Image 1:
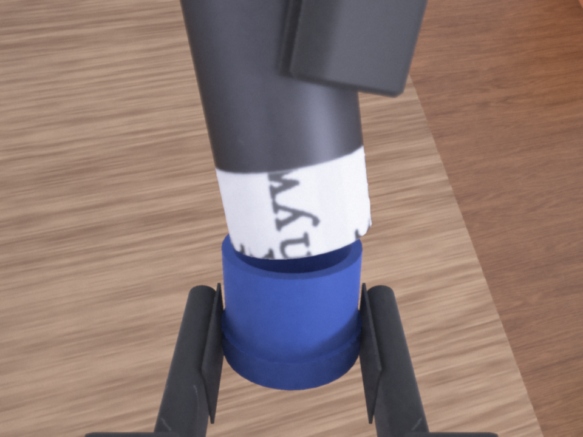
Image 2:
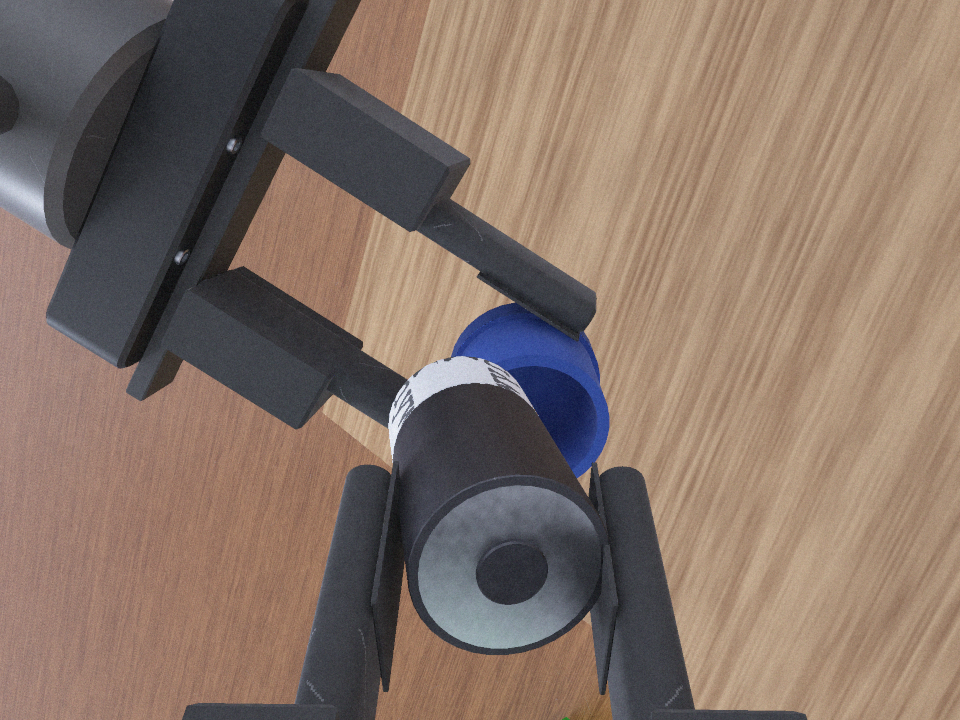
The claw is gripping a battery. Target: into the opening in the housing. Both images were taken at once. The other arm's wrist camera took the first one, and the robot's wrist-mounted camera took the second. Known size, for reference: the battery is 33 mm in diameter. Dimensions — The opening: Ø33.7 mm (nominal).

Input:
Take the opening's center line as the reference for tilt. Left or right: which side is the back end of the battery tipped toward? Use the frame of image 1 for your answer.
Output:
Left
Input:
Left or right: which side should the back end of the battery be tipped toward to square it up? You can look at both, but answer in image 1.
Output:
Right
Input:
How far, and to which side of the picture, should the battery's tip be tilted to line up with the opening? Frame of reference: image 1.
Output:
9.1° to the left
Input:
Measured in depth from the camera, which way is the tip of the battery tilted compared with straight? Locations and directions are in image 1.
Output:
Toward the camera
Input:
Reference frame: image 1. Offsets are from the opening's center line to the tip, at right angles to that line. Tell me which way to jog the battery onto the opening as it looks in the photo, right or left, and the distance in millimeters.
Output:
Left, 2.2 millimeters
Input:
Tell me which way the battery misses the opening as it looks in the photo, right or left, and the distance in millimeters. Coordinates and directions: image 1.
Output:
Right, 2.2 millimeters
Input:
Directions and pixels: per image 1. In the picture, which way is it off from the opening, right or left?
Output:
right
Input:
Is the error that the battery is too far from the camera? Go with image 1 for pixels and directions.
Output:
No
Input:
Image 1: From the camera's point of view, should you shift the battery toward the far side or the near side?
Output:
The far side
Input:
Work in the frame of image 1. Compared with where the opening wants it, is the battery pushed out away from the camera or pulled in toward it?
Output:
Pulled in
